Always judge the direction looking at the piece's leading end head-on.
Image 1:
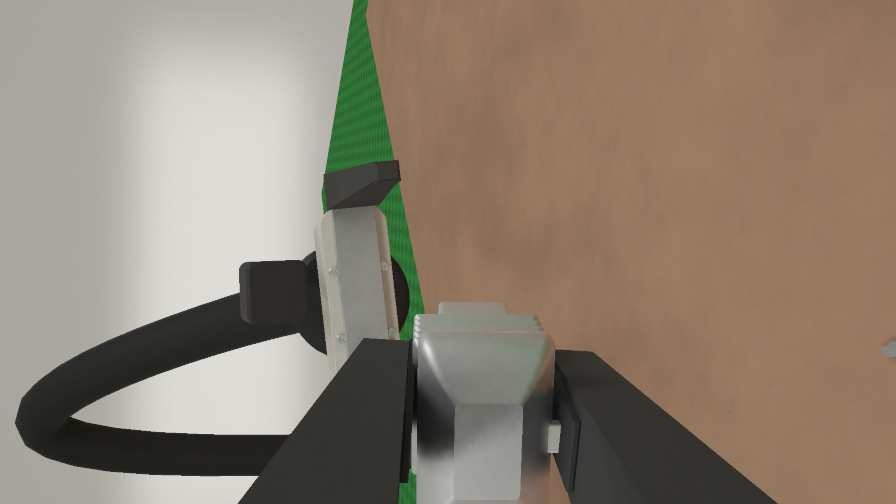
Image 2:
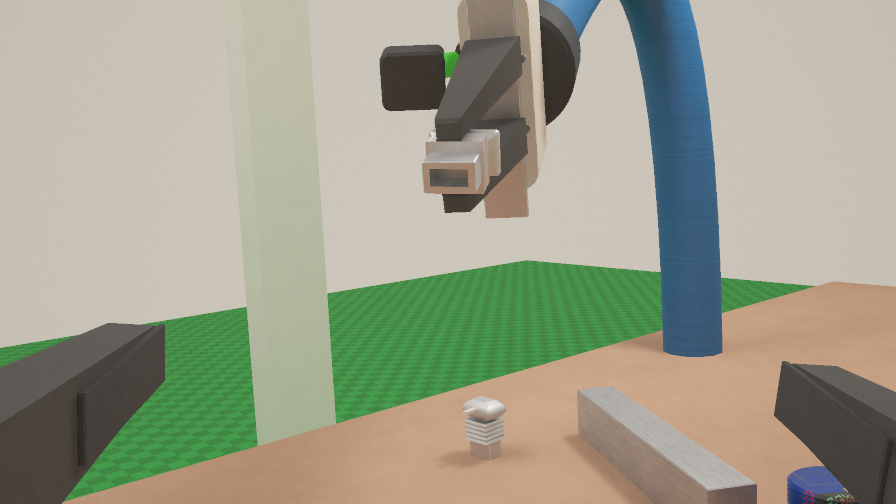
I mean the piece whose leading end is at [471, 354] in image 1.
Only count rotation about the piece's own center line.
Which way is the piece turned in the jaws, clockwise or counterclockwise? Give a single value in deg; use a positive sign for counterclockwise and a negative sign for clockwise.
-3
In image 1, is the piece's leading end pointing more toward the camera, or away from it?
away
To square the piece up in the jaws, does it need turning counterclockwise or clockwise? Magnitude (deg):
3° counterclockwise
